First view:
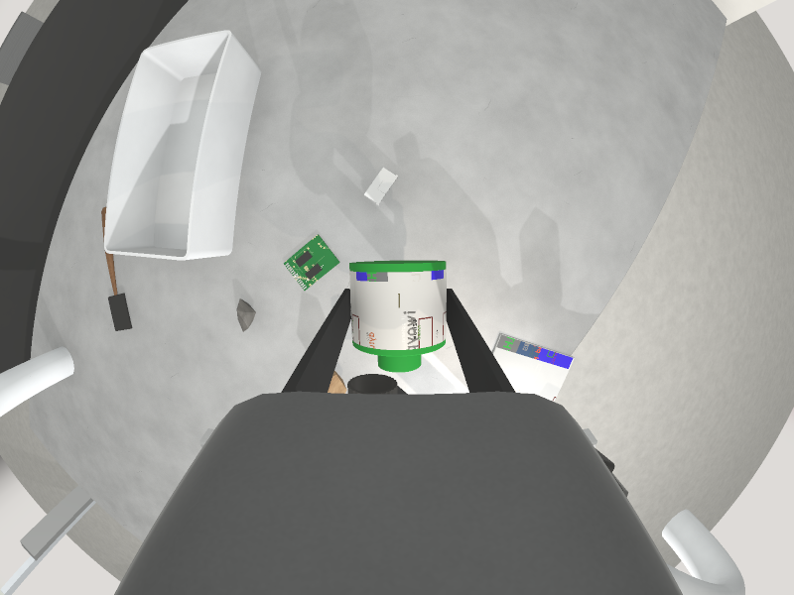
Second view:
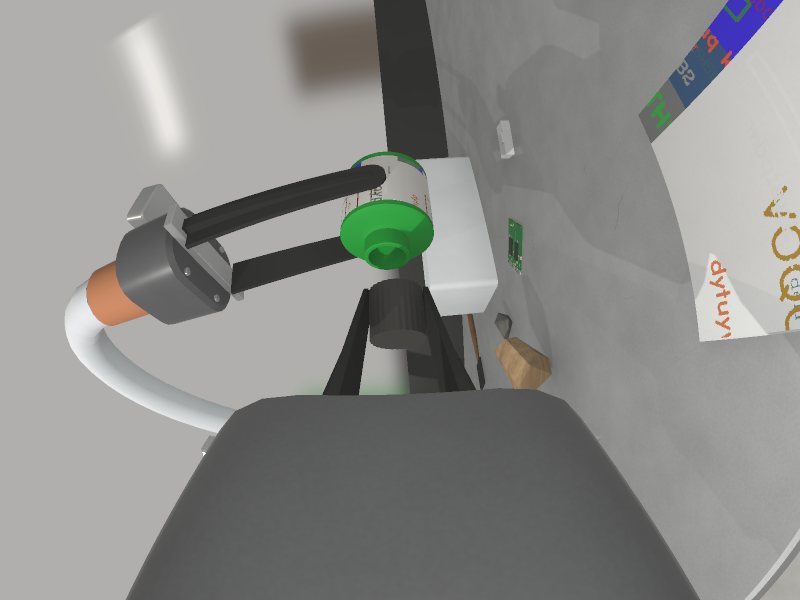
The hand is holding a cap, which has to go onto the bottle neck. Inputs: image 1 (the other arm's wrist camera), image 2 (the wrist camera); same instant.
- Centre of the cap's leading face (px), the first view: [372, 383]
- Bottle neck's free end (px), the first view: [399, 365]
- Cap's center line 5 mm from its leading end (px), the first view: [372, 390]
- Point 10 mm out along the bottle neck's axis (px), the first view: [399, 381]
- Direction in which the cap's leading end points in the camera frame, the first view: [0.01, -0.99, -0.16]
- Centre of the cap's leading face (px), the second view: [395, 292]
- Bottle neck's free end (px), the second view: [387, 257]
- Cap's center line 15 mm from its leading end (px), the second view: [396, 316]
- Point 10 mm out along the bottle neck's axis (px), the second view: [387, 273]
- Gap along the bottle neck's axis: 12 mm
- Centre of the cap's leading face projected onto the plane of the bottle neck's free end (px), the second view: [394, 273]
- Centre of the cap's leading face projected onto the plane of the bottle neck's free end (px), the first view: [371, 364]
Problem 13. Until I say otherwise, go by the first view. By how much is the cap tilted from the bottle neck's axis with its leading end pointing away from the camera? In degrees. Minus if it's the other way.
-2
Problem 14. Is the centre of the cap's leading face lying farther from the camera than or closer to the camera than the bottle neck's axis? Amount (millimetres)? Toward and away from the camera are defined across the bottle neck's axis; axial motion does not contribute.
3 mm farther
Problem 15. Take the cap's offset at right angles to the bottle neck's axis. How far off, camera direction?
3 mm too far from the camera.
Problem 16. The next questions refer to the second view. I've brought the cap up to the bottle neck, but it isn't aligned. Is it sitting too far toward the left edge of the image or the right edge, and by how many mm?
The right edge, 4 mm
